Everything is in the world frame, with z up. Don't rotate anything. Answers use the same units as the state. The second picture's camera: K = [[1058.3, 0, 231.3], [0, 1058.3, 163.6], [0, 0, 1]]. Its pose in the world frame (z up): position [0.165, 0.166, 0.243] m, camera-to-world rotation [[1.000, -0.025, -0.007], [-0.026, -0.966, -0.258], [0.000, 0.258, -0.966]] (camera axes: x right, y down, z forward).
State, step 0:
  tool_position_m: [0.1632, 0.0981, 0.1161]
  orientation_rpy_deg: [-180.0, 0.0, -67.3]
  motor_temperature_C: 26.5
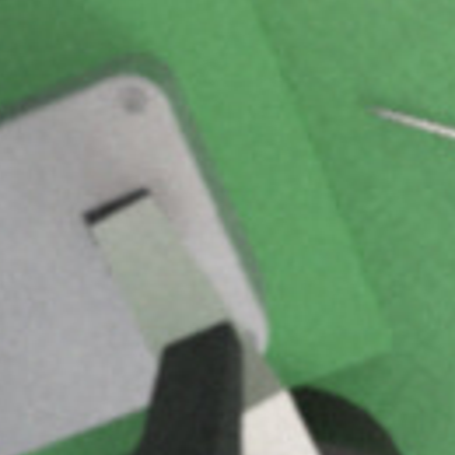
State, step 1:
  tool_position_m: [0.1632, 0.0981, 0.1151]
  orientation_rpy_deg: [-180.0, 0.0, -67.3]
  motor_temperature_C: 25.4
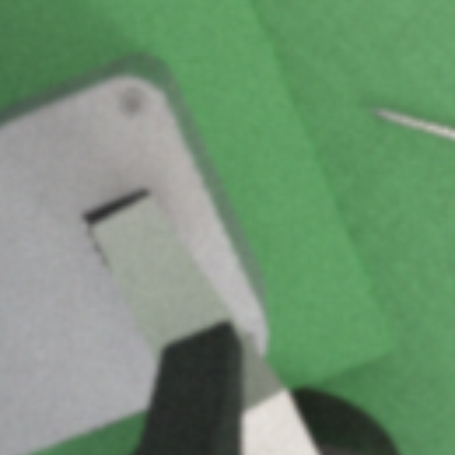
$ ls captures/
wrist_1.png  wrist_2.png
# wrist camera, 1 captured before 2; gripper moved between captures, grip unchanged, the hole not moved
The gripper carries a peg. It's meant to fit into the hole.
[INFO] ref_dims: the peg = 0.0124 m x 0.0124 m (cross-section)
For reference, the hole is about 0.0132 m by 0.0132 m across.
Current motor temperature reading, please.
25.4 C
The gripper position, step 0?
[0.1632, 0.0981, 0.1161]
